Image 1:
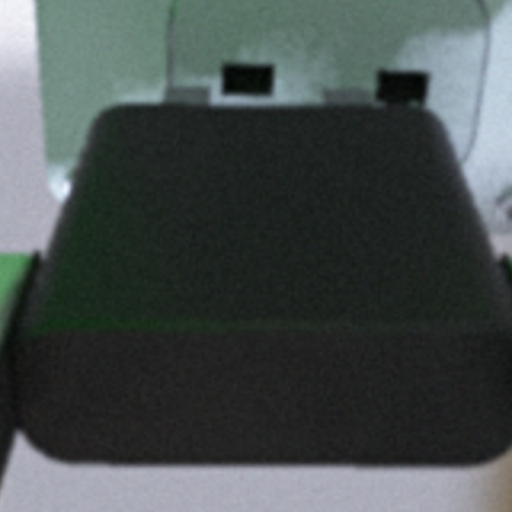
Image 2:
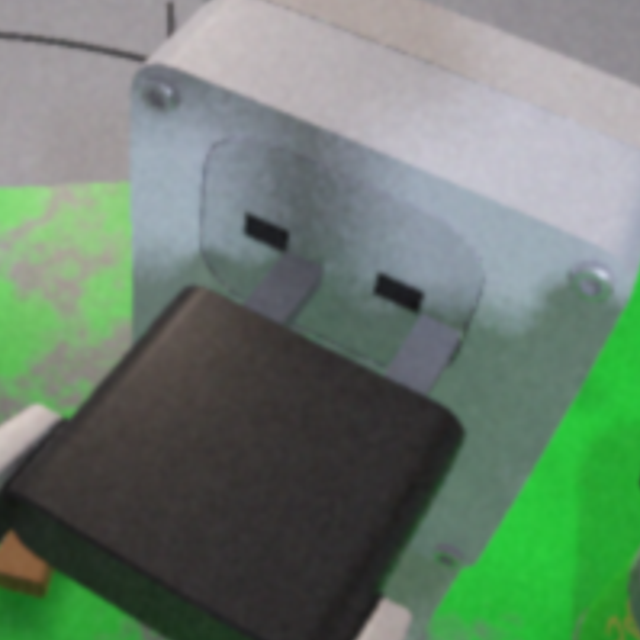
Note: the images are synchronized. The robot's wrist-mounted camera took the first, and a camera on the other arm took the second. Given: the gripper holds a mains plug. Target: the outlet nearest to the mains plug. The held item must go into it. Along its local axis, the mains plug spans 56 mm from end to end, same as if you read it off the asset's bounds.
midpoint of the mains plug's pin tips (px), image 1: (267, 98)
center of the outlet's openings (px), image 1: (325, 83)
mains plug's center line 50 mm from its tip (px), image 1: (271, 349)
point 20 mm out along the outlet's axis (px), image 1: (329, 154)
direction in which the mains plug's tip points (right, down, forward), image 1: [0.00, -0.43, 0.90]
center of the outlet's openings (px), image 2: (331, 262)
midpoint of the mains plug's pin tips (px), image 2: (371, 297)
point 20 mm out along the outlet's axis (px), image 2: (268, 356)
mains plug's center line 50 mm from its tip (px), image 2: (180, 567)
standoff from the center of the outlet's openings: 3.6 mm
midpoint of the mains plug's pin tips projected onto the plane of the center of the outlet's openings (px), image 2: (381, 280)
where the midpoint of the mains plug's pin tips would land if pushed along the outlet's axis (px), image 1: (267, 87)

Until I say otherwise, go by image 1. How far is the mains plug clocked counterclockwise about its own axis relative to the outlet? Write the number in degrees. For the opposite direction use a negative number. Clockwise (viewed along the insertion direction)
1

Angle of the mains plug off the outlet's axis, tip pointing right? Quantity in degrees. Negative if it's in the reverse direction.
-2

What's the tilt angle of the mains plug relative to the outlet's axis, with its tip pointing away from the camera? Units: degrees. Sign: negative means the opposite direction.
0

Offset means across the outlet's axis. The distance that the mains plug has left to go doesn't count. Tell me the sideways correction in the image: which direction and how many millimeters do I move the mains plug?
Right, 8.2 mm
